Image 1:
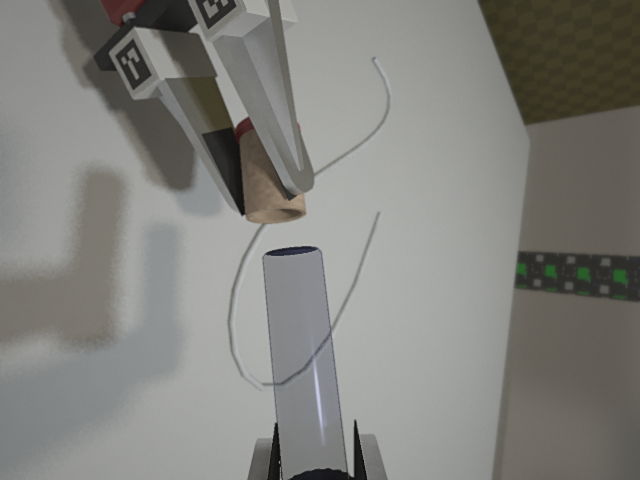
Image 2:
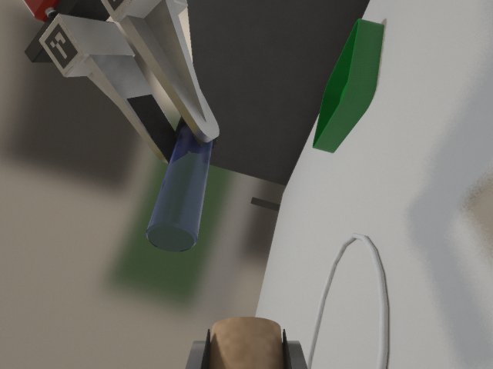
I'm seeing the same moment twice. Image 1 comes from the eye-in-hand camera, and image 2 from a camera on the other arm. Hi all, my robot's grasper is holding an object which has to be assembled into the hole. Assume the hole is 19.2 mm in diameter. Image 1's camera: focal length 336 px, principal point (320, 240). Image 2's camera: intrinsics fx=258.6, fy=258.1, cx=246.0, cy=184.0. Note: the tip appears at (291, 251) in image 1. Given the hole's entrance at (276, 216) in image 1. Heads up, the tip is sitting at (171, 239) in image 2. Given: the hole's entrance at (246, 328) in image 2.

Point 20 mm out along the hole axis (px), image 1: (281, 267)
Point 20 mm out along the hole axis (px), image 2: (246, 274)
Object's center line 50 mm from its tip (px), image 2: (193, 149)
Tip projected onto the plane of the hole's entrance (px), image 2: (156, 300)
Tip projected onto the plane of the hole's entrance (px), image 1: (285, 184)

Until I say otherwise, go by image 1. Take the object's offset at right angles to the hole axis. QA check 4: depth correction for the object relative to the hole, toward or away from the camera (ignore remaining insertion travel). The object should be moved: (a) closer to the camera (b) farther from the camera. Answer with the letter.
b

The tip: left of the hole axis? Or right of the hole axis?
Right

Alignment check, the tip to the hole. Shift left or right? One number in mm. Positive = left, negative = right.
4

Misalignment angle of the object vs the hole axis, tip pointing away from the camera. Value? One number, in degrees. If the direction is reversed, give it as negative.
0

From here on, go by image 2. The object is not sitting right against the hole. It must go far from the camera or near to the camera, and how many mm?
Far from the camera, by 21 mm.

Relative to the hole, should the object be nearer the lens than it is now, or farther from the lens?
Farther

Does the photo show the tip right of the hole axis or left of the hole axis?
Left

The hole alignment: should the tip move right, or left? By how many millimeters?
Right, 28 mm
